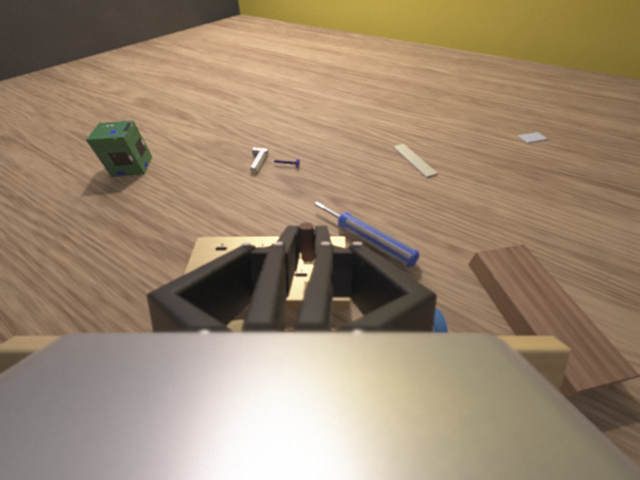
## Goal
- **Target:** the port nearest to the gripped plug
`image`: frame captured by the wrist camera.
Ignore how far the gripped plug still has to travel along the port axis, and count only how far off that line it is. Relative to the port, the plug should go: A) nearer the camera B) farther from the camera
A
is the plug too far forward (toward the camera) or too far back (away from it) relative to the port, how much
too far back, 2.7 mm
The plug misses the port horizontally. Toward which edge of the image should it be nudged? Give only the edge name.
left
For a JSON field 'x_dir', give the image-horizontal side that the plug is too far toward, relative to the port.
right
